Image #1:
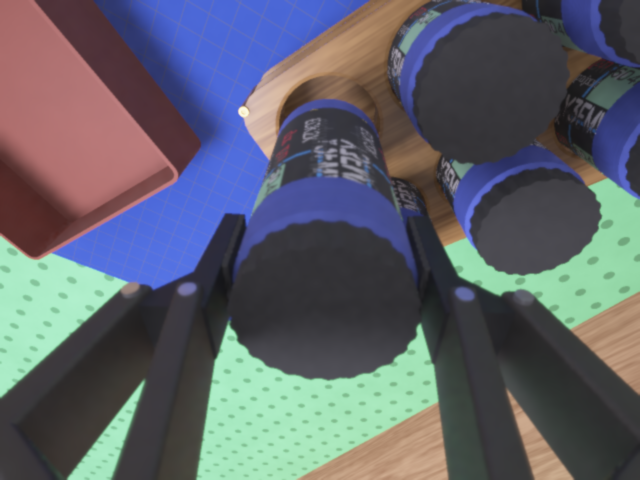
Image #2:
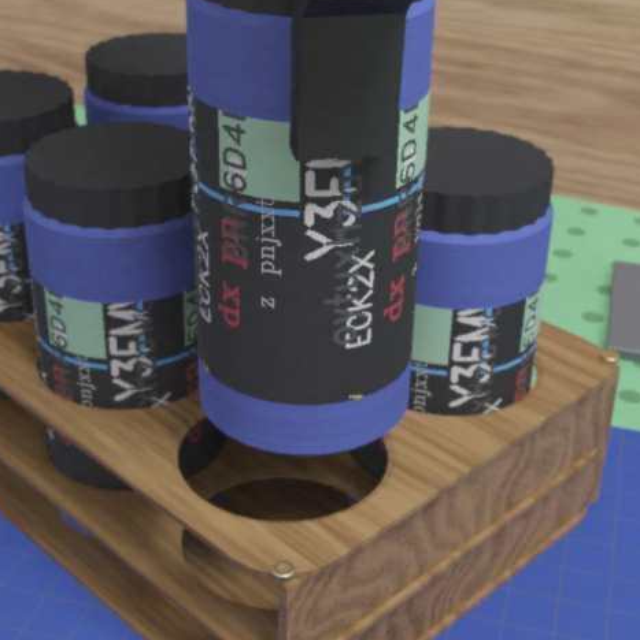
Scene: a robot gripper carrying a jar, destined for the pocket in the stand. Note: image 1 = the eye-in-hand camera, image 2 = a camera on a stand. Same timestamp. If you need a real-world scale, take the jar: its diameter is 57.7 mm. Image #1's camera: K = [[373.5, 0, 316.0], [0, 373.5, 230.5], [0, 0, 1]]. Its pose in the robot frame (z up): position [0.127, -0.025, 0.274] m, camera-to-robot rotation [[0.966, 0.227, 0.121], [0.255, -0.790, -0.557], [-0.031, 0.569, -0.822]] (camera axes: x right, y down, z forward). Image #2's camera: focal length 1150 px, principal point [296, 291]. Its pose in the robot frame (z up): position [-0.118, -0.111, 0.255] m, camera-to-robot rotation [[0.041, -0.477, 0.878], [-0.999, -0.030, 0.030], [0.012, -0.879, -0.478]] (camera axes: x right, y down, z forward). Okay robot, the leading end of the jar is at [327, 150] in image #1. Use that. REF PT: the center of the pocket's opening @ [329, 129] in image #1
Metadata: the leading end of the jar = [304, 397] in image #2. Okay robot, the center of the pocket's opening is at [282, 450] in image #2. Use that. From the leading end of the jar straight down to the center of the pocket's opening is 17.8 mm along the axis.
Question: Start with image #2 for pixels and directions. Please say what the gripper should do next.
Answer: Move the jar 6 mm to the left. Then guide it straight in.
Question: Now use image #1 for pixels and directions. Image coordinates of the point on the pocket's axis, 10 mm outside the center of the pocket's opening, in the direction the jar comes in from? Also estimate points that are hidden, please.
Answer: [329, 135]
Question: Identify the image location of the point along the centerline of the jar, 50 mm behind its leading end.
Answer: [326, 193]
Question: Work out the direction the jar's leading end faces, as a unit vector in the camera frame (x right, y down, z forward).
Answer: [0.03, -0.57, 0.82]
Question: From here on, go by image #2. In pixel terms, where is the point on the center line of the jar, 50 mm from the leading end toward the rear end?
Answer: [306, 235]
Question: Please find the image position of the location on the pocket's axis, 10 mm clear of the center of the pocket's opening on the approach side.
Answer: [283, 421]
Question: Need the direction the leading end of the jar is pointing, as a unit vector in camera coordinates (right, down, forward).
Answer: [-0.01, 0.88, 0.48]
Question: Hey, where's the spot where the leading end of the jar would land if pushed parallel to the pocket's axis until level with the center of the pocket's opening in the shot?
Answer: [303, 449]
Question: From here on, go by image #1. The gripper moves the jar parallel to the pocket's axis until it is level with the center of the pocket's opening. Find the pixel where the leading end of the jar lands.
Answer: [327, 138]
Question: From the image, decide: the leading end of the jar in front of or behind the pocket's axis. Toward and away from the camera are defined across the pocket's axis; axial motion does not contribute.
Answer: behind
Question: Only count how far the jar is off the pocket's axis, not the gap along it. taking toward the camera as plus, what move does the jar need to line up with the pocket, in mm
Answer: +6 mm
